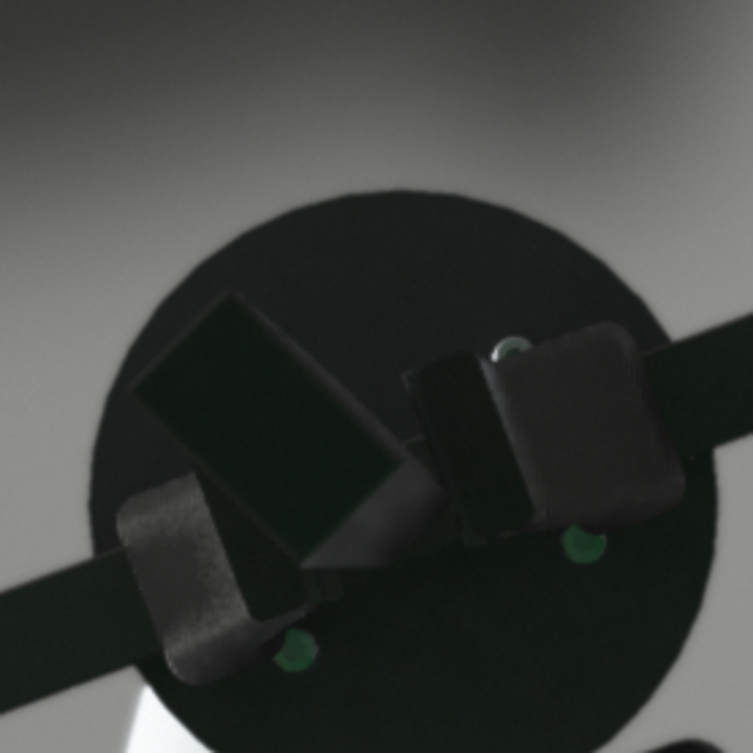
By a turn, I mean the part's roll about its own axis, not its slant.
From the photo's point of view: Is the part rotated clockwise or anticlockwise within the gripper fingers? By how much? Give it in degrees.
24° anticlockwise
